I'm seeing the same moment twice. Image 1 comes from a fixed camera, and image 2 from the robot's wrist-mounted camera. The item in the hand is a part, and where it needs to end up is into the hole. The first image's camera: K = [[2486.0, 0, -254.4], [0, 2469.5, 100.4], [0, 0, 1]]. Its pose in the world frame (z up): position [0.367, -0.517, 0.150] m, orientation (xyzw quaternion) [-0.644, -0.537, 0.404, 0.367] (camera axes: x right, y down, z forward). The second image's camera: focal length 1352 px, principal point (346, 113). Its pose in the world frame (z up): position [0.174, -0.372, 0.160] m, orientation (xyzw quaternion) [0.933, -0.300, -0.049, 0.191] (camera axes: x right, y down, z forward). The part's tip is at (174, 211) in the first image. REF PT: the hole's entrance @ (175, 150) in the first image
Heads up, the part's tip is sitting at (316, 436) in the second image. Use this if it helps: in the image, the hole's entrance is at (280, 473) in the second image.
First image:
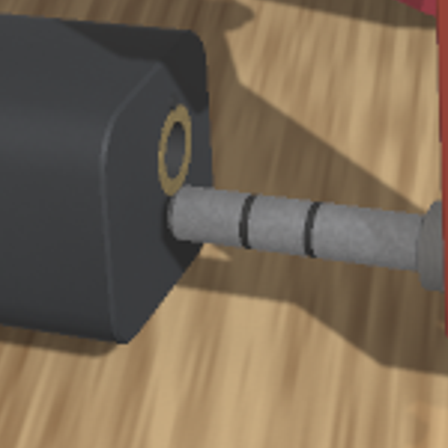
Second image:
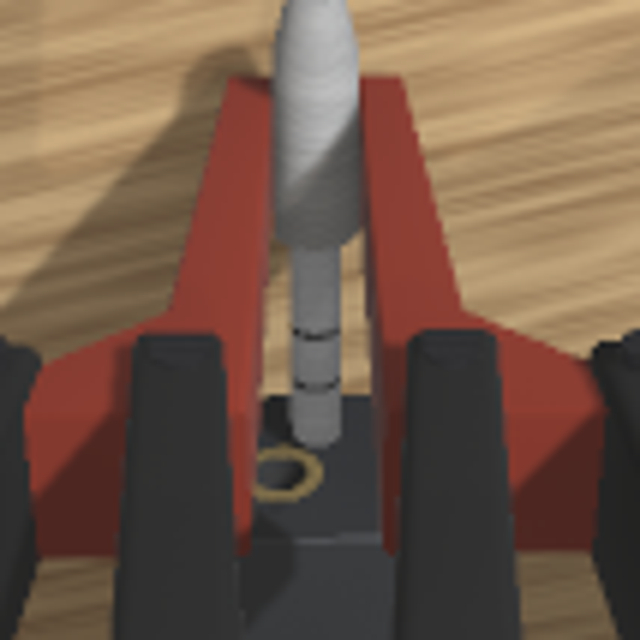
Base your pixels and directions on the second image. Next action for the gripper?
Move the part 5 mm left and 6 mm to the near side. Then slide it straight in.
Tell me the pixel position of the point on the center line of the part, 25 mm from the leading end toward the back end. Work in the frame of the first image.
(386, 238)
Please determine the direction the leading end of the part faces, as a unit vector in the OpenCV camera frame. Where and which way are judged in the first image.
[-0.86, -0.10, 0.50]
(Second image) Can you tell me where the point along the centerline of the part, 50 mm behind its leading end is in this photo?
(315, 75)
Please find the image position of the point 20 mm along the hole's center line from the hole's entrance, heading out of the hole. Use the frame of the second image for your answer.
(276, 336)
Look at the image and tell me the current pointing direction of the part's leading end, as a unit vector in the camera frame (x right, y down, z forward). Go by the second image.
[-0.01, 0.92, 0.39]
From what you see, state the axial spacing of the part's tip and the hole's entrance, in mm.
1 mm
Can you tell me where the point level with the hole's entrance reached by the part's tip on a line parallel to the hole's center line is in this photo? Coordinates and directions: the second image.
(316, 445)
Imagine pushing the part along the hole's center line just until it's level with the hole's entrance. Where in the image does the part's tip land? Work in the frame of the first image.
(163, 210)
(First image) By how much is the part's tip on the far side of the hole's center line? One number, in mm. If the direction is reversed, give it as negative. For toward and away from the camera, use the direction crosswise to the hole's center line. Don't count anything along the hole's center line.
-1
